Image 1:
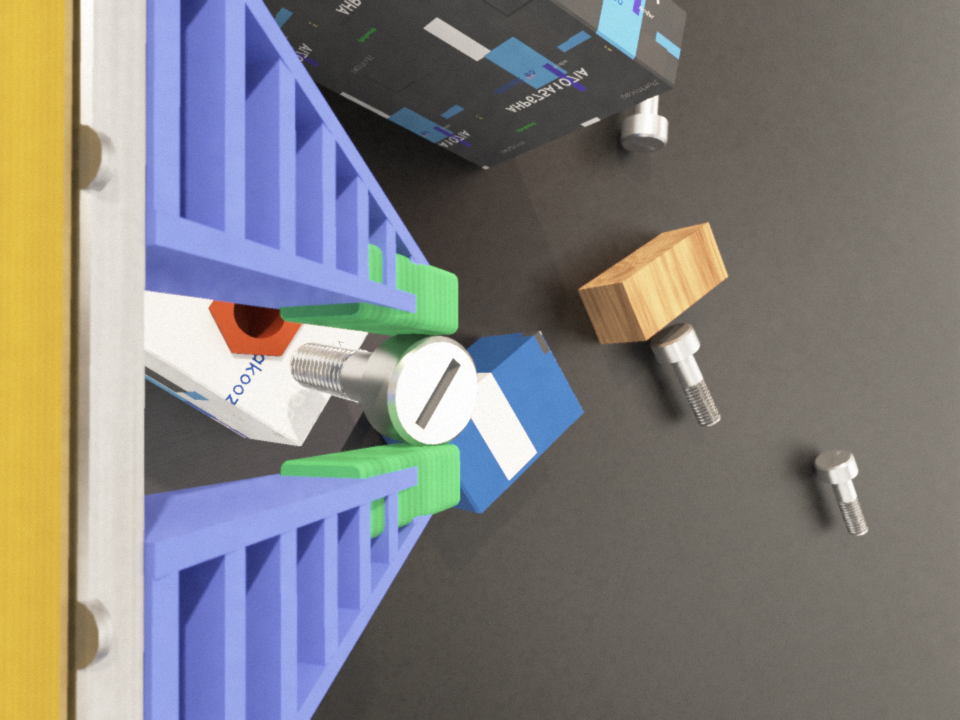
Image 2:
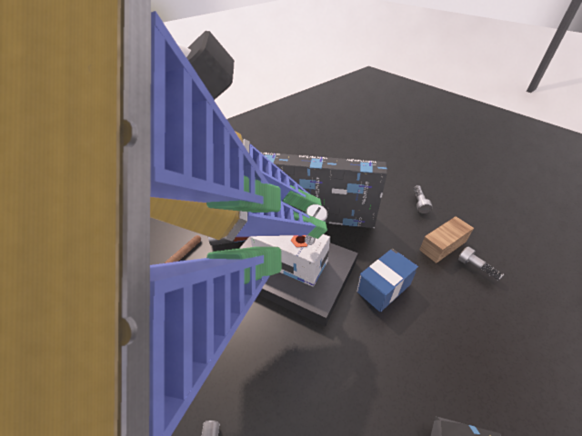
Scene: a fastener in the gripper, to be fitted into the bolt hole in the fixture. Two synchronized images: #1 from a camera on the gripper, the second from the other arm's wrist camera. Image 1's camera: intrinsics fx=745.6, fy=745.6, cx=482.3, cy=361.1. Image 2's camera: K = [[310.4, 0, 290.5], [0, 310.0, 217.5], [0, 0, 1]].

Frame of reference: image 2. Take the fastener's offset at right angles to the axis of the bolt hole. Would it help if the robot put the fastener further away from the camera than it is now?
Yes
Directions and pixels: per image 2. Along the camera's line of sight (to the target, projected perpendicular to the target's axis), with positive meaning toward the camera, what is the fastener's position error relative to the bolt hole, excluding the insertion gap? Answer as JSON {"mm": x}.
{"mm": 10.7}
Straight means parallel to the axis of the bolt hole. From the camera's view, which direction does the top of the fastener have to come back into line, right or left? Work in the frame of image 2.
Left
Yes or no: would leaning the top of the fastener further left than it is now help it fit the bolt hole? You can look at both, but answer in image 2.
yes
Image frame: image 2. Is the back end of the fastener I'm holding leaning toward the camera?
Yes.
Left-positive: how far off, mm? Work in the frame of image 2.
-8.8 mm
